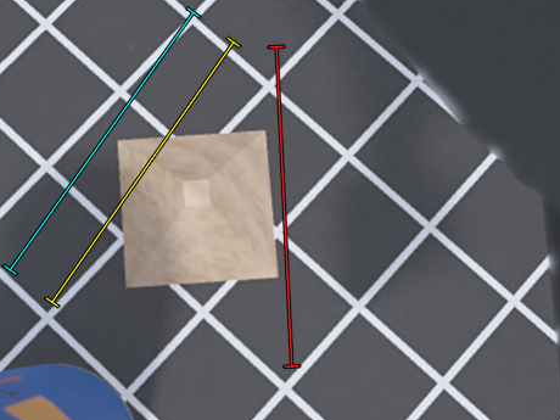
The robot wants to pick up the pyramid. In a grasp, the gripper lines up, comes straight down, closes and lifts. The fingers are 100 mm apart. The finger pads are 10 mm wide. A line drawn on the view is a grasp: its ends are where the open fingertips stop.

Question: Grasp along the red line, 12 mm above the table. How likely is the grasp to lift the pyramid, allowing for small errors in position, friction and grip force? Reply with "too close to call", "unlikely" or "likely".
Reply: unlikely
